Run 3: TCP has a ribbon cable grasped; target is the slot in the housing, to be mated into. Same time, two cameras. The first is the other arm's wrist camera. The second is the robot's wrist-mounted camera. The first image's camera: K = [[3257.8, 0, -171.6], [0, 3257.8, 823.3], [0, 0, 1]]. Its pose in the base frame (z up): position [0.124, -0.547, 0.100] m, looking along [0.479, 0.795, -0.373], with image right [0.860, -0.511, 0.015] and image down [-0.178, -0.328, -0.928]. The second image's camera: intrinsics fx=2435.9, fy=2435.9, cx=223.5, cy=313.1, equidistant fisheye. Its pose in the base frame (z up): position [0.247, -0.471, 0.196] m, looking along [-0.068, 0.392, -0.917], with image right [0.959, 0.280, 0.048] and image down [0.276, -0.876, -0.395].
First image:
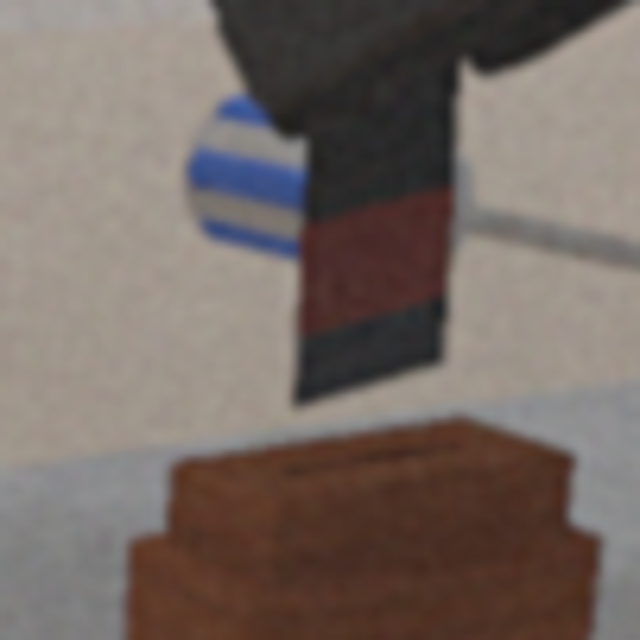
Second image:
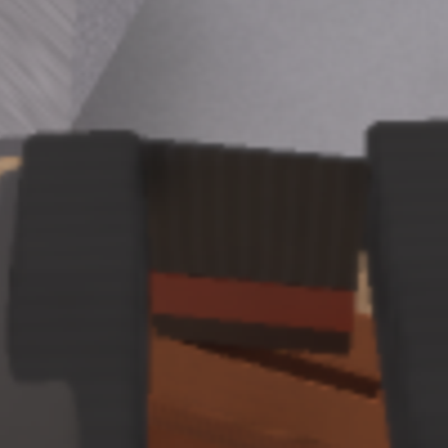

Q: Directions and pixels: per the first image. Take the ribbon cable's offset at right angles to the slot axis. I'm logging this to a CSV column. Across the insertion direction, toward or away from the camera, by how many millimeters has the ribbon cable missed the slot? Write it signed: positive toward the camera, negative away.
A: 2.2
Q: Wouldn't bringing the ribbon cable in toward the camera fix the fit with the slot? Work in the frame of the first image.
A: No
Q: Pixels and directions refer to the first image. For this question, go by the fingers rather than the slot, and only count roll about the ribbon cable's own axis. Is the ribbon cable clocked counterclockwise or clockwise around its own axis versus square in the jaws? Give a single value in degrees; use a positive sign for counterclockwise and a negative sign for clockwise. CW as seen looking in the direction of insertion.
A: -8
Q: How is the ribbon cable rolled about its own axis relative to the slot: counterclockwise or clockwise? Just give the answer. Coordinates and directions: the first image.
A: Counterclockwise
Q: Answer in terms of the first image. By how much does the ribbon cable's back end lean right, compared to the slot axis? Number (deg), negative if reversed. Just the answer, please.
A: -1
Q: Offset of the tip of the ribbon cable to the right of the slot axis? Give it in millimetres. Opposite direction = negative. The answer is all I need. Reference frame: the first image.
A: -0.5
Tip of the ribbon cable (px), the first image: [370, 385]
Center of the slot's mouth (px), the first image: [374, 455]
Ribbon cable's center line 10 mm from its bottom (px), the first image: [379, 204]
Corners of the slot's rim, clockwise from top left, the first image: [272, 467], [457, 438], [473, 444], [288, 473]
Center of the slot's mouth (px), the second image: [281, 360]
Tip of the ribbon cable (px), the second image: [252, 343]
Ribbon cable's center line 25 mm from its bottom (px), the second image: [255, 164]
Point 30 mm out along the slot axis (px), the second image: [320, 147]
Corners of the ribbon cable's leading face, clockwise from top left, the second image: [156, 331], [349, 349], [348, 356], [155, 338]
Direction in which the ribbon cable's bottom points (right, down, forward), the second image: [0.00, 0.39, 0.92]
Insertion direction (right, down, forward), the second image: [-0.05, 0.39, 0.92]
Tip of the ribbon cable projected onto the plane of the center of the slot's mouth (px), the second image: [248, 370]
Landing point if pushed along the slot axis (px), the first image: [363, 465]
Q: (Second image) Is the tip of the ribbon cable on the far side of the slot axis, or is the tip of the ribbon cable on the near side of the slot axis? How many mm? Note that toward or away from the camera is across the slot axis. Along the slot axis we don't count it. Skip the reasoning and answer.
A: Near side, 1.1 mm
